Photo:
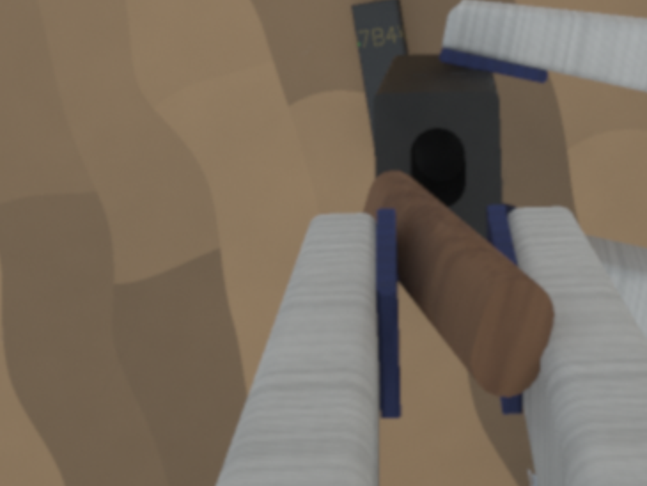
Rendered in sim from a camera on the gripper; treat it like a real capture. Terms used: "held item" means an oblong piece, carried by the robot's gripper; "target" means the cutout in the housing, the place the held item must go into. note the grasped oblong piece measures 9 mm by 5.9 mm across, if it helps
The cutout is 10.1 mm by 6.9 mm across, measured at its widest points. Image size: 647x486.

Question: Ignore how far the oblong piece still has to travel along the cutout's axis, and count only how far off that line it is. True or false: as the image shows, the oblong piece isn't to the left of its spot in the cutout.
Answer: False
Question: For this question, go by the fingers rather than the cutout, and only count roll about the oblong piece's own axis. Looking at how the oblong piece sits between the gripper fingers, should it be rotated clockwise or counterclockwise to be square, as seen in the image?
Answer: Counterclockwise
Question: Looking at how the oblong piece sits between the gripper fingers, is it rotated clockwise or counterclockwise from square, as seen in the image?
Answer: Clockwise
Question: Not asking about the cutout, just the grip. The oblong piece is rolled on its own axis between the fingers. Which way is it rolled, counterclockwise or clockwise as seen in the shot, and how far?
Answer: Clockwise, 19°
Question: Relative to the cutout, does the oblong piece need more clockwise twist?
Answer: No.
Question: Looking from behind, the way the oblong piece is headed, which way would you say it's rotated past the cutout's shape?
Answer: Clockwise.
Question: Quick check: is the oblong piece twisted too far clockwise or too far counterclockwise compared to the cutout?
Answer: clockwise
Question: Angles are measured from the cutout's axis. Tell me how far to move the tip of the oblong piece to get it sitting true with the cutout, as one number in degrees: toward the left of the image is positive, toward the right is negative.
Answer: -16°
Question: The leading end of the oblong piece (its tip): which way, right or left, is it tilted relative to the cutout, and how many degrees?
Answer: Left, 16°
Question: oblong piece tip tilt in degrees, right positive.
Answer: -16
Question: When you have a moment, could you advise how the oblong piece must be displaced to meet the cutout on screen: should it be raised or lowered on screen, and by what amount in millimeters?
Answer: Raised, 2.8 mm
